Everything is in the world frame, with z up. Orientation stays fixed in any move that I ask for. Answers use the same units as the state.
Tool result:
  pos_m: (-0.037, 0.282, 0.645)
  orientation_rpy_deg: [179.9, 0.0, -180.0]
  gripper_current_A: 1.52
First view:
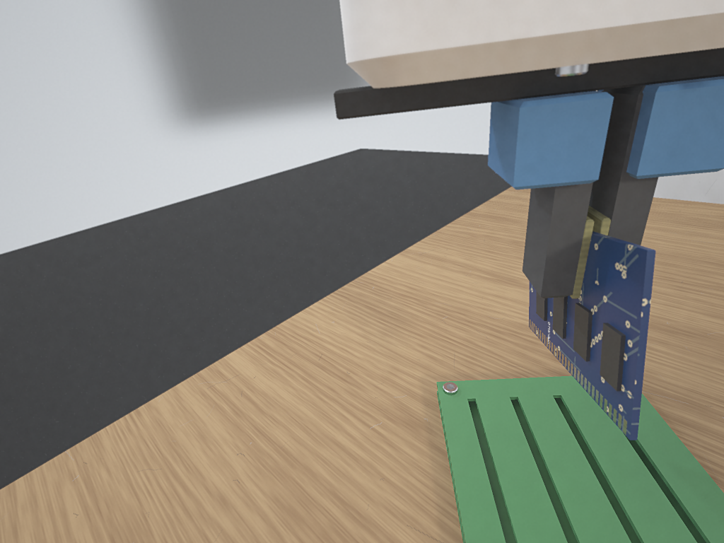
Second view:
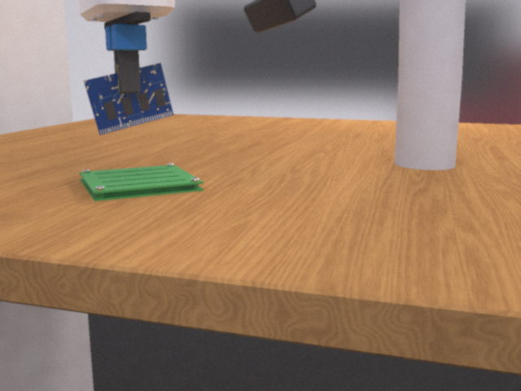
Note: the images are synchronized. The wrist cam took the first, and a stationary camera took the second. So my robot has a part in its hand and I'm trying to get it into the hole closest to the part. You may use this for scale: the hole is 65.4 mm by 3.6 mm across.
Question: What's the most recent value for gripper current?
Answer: 1.52 A
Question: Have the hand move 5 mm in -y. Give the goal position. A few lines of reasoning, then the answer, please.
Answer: Now at (-0.037, 0.282, 0.645)
Move by (0.000, -0.005, 0.000)
x: -0.037 + 0.000 = -0.037
y: 0.282 - 0.005 = 0.277
z: 0.645 + 0.000 = 0.645
=> (-0.037, 0.277, 0.645)
